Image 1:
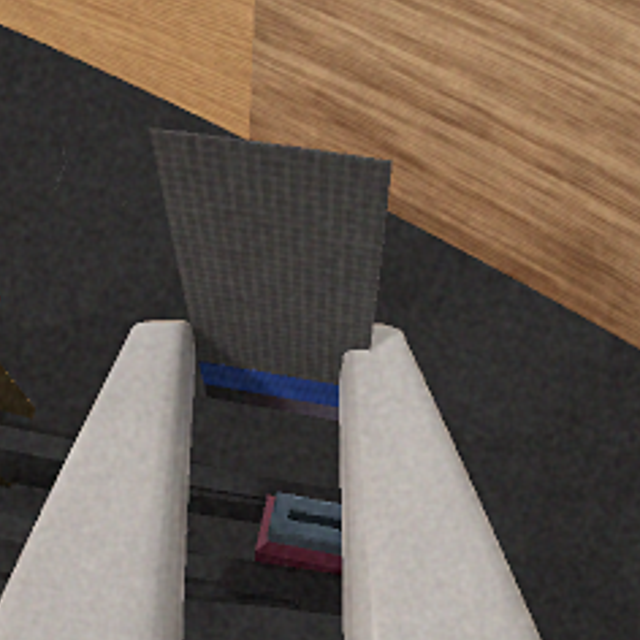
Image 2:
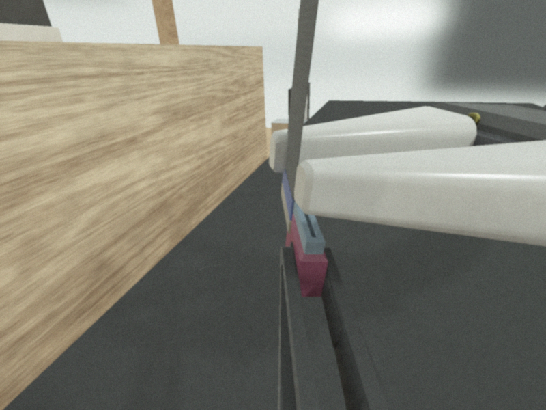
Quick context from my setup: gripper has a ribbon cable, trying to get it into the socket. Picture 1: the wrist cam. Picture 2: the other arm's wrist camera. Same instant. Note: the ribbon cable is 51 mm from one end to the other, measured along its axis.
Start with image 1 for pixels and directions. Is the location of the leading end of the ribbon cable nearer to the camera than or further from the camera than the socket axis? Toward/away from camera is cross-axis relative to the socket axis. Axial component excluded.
further
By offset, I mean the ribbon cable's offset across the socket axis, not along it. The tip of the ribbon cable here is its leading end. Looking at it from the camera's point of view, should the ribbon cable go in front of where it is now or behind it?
front
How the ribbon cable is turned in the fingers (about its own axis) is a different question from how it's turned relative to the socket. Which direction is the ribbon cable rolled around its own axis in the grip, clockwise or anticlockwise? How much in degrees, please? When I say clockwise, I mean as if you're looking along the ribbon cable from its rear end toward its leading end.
clockwise, 11 degrees
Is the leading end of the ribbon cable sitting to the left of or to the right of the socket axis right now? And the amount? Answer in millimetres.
left, 14.1 mm
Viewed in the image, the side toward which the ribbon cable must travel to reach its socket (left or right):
Right
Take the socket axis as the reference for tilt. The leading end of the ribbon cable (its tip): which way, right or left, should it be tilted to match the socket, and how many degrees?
Left, 3°
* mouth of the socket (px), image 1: (365, 528)
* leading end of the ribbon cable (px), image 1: (283, 409)
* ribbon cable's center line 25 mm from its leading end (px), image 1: (277, 309)
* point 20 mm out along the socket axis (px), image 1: (383, 478)
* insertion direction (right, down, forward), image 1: [-0.05, 0.48, 0.88]
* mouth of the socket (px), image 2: (308, 219)
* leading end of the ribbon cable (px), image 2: (285, 211)
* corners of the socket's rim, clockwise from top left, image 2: (301, 204), (305, 204), (316, 237), (312, 236)
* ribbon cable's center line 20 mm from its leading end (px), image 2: (292, 144)
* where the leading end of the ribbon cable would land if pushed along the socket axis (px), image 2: (282, 242)
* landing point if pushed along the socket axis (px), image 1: (281, 440)
